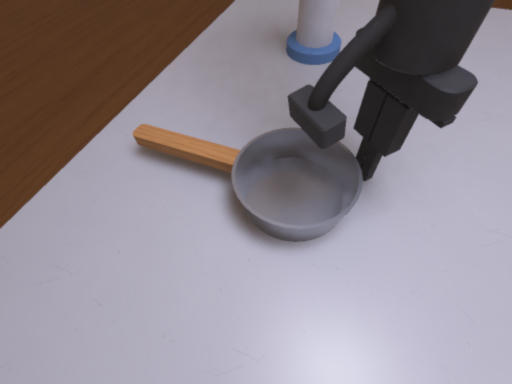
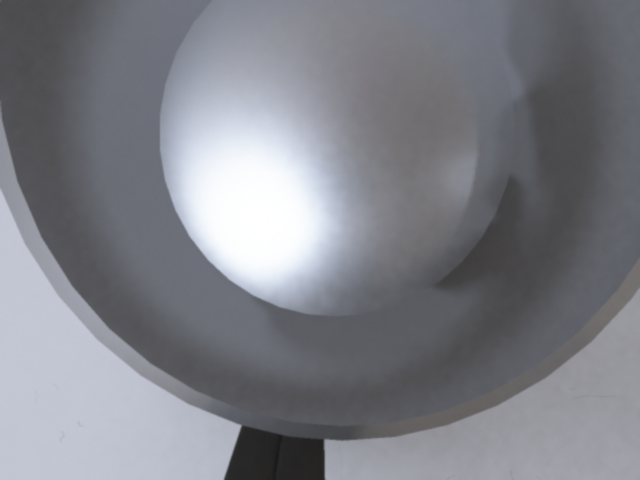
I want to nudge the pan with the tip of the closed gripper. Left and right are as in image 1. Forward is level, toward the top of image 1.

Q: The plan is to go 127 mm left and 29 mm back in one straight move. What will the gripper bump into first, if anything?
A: The pan
